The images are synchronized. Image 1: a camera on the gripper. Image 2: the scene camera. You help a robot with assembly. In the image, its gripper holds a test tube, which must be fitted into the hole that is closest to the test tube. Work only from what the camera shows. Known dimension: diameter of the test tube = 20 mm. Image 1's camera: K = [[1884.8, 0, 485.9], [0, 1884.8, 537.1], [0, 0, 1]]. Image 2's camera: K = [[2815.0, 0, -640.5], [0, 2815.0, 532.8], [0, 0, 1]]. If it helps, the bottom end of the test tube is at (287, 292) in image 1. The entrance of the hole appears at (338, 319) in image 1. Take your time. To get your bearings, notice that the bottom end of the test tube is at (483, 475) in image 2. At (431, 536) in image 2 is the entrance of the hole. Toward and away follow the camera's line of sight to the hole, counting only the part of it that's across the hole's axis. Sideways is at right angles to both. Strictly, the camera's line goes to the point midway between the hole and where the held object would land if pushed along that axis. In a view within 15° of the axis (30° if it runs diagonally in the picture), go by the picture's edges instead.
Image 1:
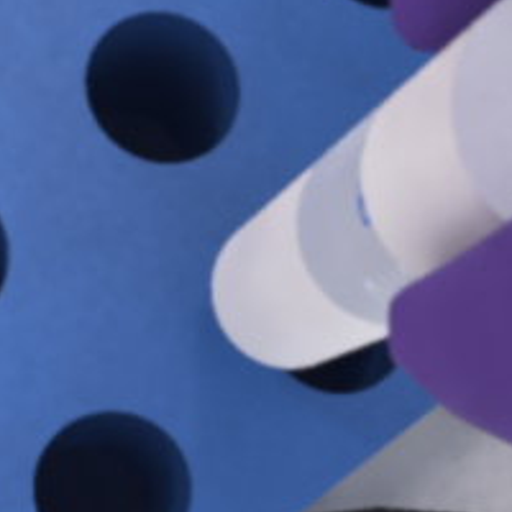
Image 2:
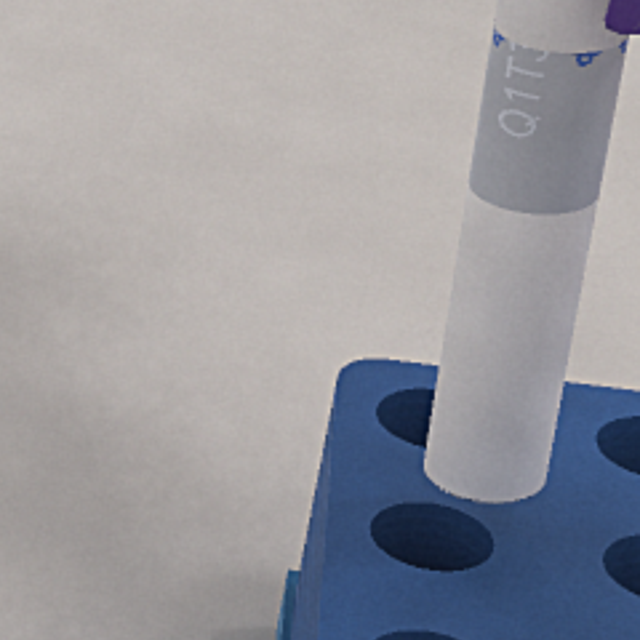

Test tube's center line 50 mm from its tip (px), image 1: (378, 236)
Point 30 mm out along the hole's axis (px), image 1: (391, 279)
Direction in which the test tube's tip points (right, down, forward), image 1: [-0.29, -0.01, 0.96]
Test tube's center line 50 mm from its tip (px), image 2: (527, 219)
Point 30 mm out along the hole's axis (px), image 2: (464, 393)
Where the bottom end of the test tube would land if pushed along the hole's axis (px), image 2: (472, 522)
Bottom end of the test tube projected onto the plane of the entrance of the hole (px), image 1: (273, 305)

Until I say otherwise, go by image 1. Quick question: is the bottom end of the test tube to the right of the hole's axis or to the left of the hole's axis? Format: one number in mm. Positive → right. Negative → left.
-9.0

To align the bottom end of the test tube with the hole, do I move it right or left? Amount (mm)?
Right, 9.0 mm

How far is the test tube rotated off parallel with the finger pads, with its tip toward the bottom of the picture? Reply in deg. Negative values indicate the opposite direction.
-3

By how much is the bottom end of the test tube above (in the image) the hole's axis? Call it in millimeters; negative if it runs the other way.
1.5

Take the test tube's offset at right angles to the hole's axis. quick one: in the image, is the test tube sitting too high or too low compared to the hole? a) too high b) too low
a

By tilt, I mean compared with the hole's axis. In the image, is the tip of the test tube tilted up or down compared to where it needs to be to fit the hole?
up

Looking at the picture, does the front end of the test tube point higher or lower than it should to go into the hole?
higher

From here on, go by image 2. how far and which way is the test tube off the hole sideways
6.1 mm right

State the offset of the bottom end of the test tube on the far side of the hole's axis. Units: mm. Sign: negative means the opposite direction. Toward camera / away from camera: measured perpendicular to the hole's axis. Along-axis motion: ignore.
6.8

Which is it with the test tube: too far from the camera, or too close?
Too far from the camera, 6.8 mm.
